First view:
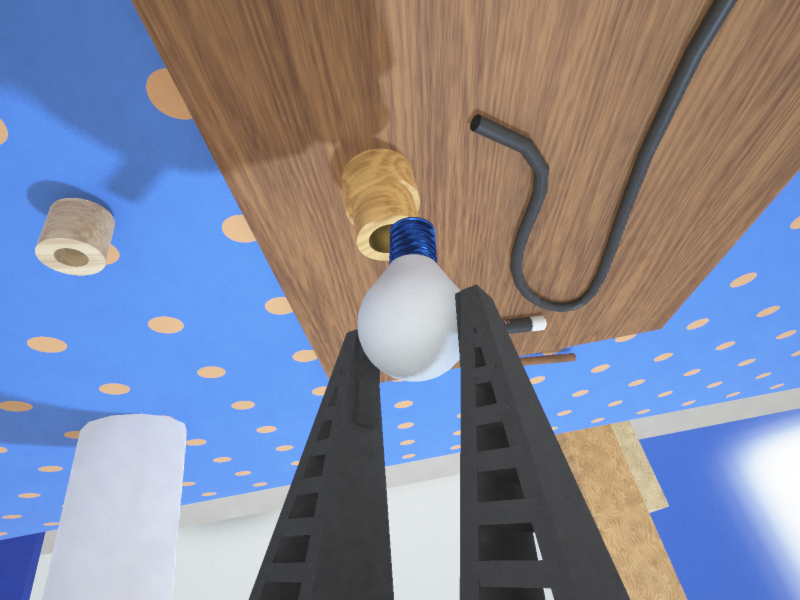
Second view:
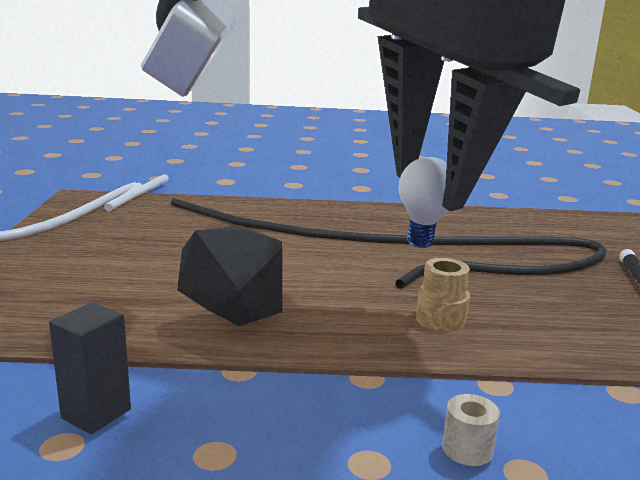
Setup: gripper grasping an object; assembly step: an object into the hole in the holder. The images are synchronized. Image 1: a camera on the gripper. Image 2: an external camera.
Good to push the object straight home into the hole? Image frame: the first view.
Not yet. Swing the object's rear end 10.1° right, pivoting on its leading end. Move the object 7.5 mm left and 13.6 mm away from the camera. Then slide it straight in.
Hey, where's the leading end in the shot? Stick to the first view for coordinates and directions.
x=412, y=231
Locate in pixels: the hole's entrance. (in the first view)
x=390, y=239
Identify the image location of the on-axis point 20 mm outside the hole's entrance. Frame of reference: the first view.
x=400, y=286
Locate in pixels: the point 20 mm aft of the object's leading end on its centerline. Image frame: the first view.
x=413, y=287
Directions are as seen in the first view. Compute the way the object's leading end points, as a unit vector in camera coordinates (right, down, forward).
[0.00, -0.86, 0.52]
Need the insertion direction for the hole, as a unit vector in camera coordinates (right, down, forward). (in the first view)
[-0.17, -0.82, 0.54]
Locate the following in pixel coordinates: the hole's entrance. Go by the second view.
x=447, y=266
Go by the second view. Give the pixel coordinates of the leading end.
x=420, y=241
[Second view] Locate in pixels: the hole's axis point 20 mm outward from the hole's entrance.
x=451, y=230
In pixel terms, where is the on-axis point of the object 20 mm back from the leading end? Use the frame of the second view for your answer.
x=425, y=207
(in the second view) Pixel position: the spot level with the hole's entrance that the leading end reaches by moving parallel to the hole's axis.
x=418, y=260
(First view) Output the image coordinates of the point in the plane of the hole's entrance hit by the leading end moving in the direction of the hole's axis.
x=406, y=205
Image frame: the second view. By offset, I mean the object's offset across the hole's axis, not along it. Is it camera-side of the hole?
No.
